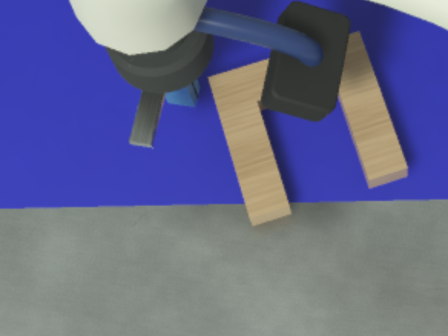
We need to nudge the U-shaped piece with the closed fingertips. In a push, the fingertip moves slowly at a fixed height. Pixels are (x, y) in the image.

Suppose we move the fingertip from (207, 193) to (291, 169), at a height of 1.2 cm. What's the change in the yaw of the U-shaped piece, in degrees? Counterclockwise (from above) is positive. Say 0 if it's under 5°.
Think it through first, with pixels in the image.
In the image, it goes mostly right.
The center of mass is at (303, 116).
The push's line passes below the center of mass.
Pushing right, below the center of mass, turns it counterclockwise.
Answer: 21
